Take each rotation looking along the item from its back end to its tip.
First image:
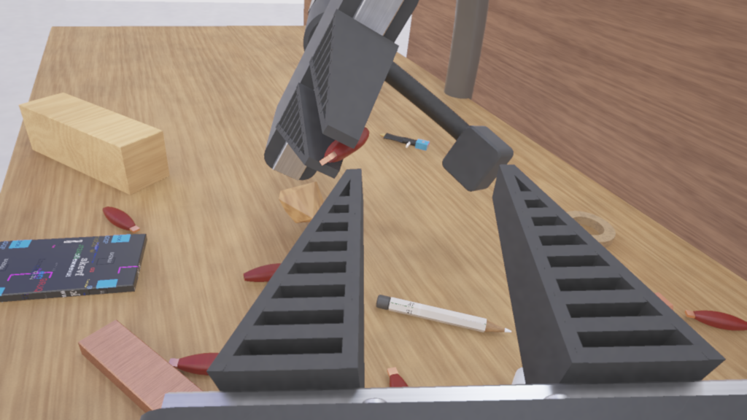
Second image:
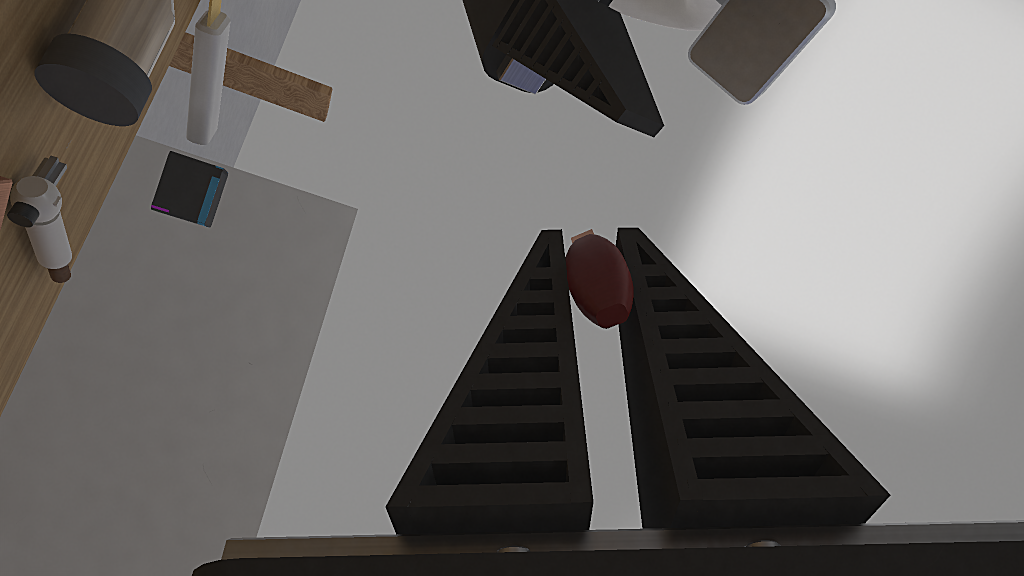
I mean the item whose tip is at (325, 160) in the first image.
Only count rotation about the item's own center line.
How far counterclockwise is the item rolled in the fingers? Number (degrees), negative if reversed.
22
